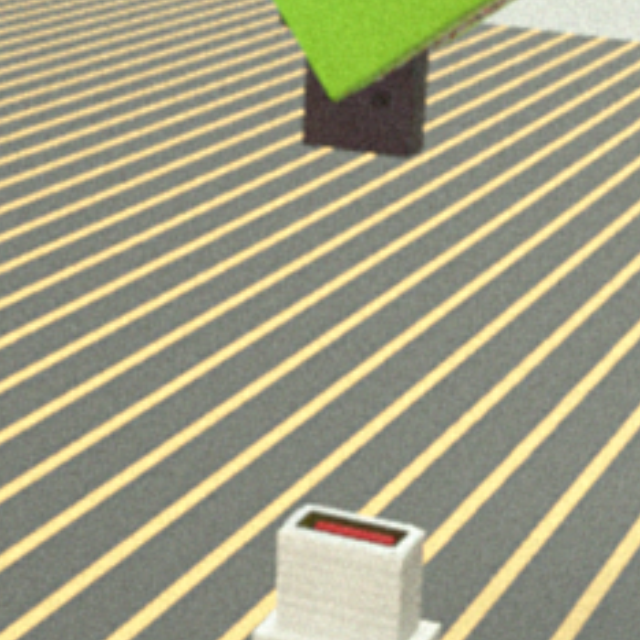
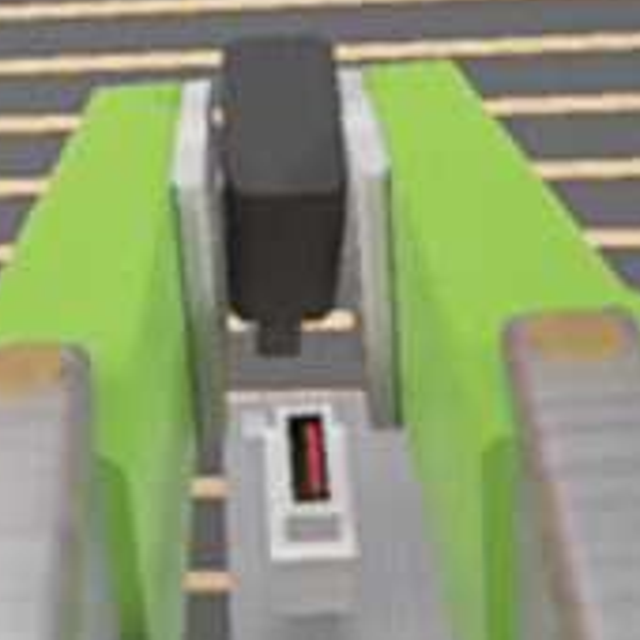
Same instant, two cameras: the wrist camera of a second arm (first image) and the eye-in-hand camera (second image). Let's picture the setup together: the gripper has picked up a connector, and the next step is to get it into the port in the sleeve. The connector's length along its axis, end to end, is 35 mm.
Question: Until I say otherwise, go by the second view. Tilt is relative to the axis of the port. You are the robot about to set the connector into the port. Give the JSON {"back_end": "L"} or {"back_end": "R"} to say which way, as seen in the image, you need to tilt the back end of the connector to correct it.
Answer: {"back_end": "L"}

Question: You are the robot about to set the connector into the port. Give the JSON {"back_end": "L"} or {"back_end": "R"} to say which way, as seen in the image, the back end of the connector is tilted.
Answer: {"back_end": "R"}

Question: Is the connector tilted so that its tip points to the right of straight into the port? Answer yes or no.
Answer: no

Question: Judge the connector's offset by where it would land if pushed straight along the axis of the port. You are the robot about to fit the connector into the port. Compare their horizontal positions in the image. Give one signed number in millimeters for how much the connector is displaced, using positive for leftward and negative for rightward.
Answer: +3.1 mm

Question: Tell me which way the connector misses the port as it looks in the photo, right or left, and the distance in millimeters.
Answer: Left, 3.1 millimeters

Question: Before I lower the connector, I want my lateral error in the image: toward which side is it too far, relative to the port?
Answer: The left.
